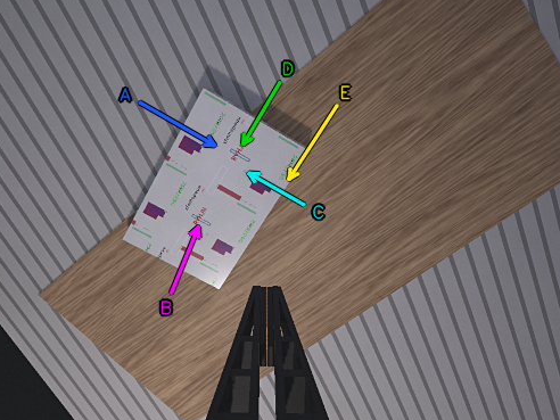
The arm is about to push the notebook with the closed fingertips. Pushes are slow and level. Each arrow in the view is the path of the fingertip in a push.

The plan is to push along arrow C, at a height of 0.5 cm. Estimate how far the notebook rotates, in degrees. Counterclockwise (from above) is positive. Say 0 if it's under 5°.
18
